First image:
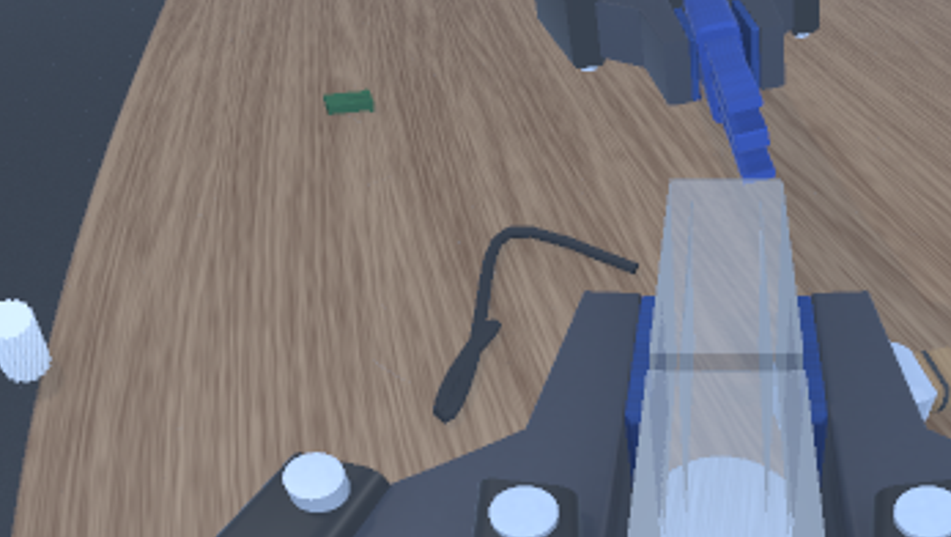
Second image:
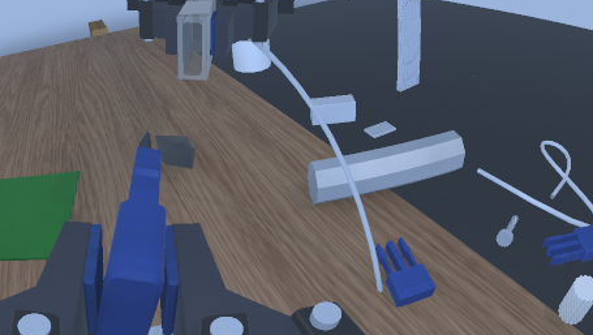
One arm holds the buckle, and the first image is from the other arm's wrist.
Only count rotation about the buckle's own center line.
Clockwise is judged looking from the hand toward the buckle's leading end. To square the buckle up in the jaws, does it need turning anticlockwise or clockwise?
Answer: Anticlockwise
